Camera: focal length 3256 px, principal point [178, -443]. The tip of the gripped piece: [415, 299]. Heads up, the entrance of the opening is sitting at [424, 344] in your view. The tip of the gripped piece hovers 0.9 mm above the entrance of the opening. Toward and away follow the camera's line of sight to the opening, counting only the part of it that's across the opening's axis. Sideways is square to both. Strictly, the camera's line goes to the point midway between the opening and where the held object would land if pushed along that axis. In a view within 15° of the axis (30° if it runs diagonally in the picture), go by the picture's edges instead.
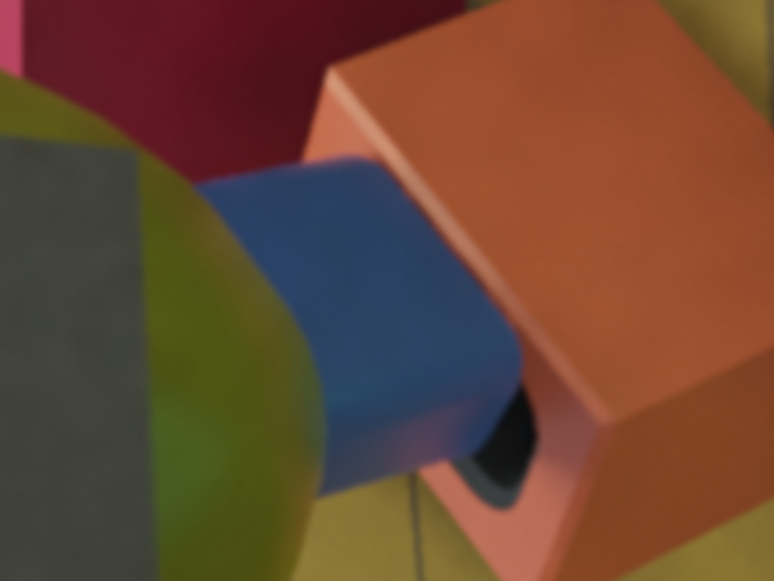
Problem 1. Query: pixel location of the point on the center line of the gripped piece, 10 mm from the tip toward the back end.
[219, 347]
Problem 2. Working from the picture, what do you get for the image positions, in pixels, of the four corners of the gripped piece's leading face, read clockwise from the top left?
[362, 139], [536, 356], [471, 464], [304, 247]
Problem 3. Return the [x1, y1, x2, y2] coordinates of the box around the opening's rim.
[319, 176, 538, 517]
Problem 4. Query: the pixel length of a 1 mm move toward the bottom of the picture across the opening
26.1
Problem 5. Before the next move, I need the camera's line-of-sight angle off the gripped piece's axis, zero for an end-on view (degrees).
48 deg
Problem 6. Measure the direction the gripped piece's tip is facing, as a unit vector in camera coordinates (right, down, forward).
[0.77, -0.03, 0.64]
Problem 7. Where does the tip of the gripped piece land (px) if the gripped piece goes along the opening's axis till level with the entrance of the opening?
[434, 291]
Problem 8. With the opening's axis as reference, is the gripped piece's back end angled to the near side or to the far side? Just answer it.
Near side
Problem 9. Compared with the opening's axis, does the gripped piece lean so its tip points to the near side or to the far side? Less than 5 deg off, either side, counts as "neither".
Far side
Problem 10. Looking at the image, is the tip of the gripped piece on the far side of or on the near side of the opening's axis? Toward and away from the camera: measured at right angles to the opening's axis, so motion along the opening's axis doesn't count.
Near side
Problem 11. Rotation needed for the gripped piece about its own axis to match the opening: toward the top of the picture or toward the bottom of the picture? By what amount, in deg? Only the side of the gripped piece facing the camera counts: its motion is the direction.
0 deg
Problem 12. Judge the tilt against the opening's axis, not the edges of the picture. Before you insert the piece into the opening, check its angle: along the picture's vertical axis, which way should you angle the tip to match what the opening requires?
Up
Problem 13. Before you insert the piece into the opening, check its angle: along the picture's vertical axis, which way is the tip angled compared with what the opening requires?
Down
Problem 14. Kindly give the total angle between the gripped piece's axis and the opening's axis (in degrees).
14 deg
